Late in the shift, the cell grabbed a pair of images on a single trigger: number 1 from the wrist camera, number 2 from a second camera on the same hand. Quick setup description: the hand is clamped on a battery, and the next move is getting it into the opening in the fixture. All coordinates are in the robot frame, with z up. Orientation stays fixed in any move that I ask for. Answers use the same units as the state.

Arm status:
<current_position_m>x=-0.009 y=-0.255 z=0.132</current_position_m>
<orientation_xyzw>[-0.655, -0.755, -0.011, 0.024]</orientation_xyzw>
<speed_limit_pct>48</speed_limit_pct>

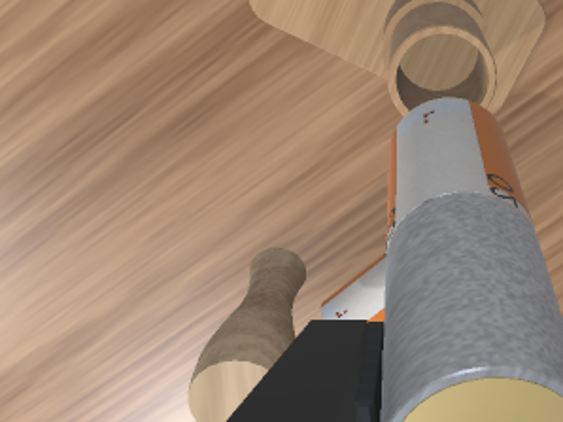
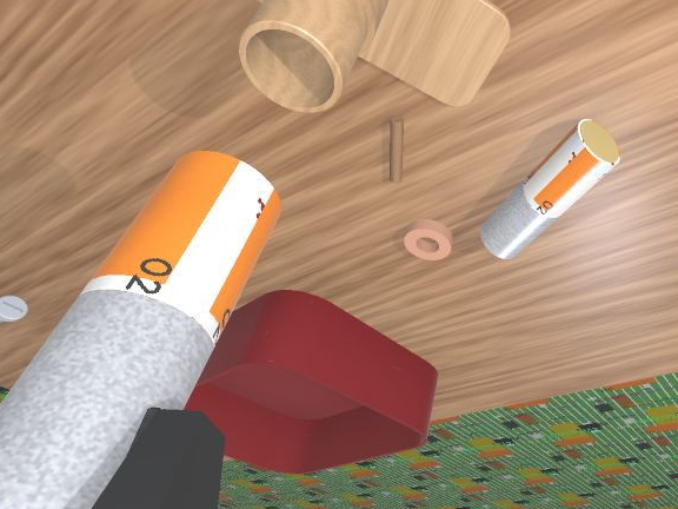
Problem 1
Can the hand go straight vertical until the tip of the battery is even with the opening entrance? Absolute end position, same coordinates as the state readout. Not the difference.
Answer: x=-0.009 y=-0.255 z=0.087
